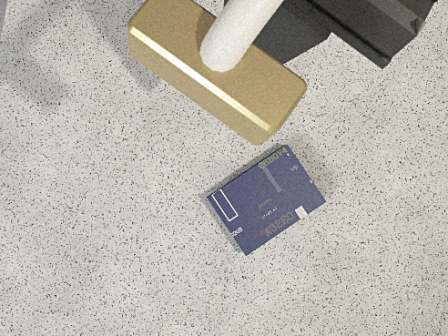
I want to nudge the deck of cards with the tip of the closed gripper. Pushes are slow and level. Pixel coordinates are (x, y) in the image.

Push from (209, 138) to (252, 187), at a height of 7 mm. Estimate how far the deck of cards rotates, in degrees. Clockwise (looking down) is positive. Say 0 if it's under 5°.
0
